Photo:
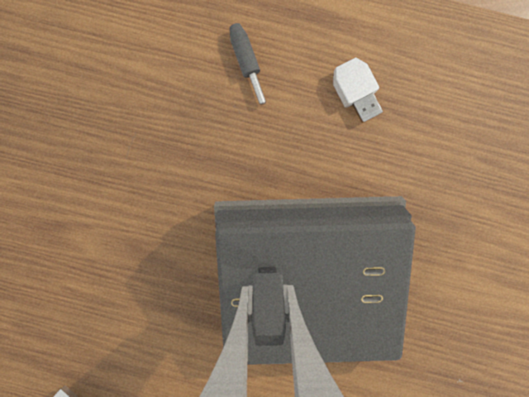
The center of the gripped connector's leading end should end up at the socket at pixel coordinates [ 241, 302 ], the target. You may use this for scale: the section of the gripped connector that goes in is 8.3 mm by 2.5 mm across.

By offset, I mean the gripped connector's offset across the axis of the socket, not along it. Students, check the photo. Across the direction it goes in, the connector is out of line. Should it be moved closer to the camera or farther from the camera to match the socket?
Farther
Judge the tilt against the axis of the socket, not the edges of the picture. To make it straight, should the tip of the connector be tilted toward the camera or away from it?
The tip should be tilted 7.0° away from the camera.
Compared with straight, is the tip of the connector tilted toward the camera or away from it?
The tip is tilted 7.0° toward the camera.
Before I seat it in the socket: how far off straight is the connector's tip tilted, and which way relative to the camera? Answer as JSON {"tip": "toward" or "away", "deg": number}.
{"tip": "toward", "deg": 7.0}
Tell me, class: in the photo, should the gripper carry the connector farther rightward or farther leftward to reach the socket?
It should carry it farther leftward.
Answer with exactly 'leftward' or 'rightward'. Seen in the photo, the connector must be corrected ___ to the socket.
leftward
